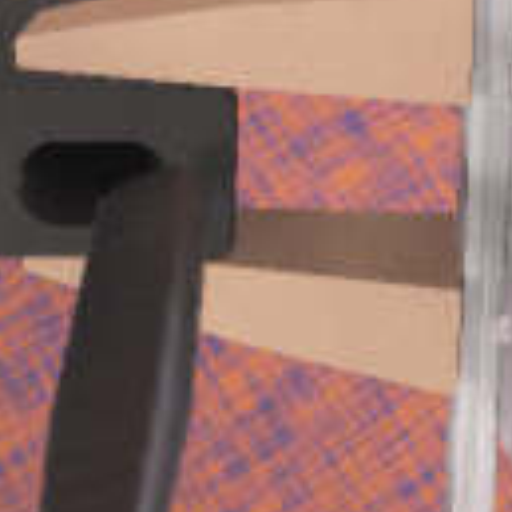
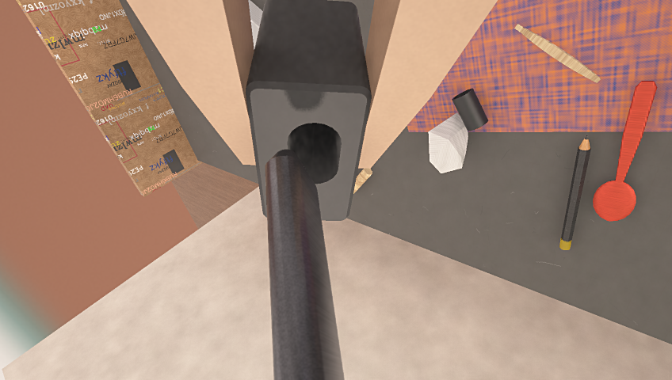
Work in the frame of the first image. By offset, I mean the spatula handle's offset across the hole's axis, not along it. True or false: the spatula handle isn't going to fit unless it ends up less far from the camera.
False

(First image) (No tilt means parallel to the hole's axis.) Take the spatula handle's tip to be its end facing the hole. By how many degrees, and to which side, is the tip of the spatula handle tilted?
3° to the right

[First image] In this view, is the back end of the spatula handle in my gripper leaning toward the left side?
Yes

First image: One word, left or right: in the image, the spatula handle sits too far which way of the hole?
right

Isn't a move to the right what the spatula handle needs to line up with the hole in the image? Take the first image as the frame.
No

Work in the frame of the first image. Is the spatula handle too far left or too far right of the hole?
right

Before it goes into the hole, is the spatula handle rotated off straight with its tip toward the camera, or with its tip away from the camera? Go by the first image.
It's rotated with its tip toward the camera.

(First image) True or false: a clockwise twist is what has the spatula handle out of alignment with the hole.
False

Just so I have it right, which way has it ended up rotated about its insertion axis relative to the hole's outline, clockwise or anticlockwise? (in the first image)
Anticlockwise

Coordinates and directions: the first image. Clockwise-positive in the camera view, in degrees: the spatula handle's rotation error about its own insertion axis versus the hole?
-22°
